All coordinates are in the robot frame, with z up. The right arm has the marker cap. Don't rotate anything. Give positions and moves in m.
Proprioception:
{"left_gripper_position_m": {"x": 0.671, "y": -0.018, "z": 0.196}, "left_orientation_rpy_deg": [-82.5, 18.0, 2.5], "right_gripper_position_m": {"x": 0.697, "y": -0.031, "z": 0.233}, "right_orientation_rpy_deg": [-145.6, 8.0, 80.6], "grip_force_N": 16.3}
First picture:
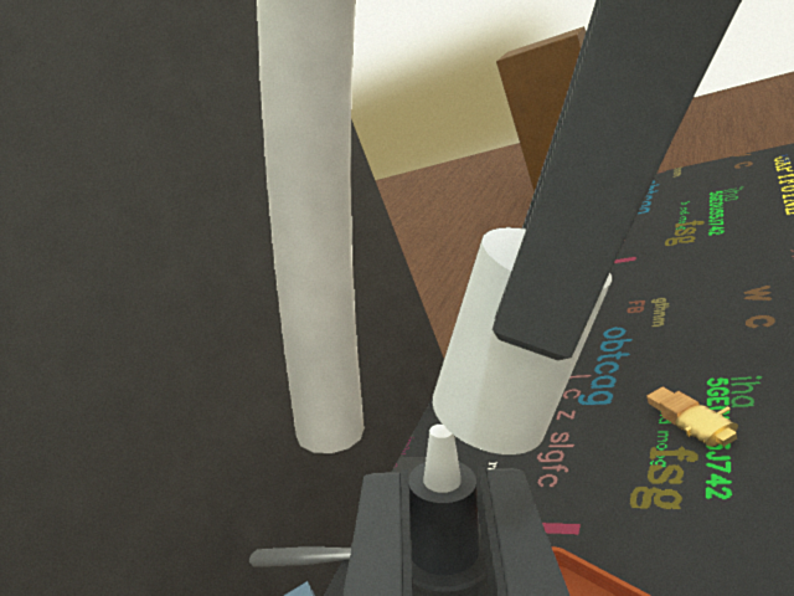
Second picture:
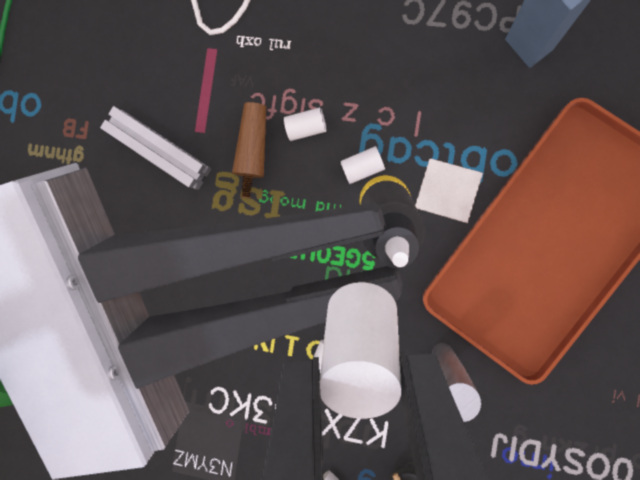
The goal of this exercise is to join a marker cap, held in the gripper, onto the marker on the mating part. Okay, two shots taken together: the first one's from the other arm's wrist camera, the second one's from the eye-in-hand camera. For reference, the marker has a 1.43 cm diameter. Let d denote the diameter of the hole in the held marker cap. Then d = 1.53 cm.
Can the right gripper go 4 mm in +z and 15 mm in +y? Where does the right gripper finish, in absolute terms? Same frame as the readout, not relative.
{"x": 0.697, "y": -0.016, "z": 0.237}
